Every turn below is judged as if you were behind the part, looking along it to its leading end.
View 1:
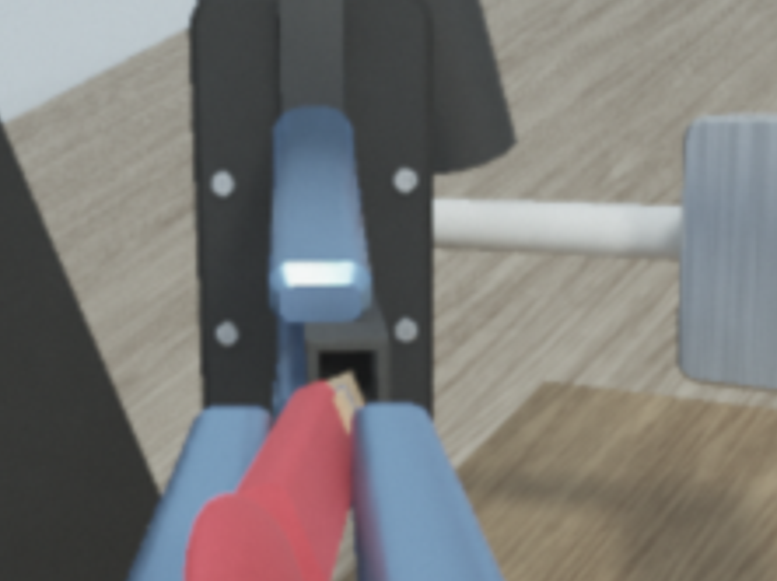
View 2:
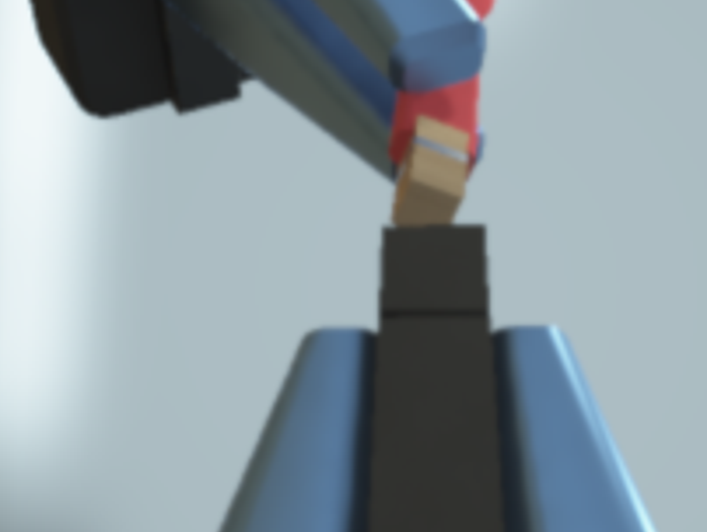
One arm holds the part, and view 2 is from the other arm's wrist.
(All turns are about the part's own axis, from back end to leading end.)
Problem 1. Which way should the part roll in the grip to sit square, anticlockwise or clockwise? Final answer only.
clockwise
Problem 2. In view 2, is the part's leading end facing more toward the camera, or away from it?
toward
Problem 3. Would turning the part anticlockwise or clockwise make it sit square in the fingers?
clockwise
